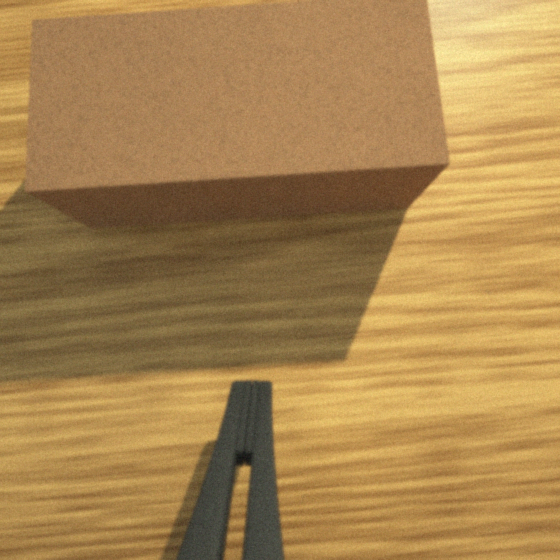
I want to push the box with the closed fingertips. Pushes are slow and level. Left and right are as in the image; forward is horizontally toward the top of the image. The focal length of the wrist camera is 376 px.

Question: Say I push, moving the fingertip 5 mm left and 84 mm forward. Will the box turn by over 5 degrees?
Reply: No

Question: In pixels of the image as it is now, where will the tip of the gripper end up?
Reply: [241, 127]

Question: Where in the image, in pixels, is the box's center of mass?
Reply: [240, 123]

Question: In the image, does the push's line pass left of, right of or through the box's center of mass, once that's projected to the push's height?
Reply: Through it

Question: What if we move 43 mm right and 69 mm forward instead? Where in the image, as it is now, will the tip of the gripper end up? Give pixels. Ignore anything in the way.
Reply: [387, 169]
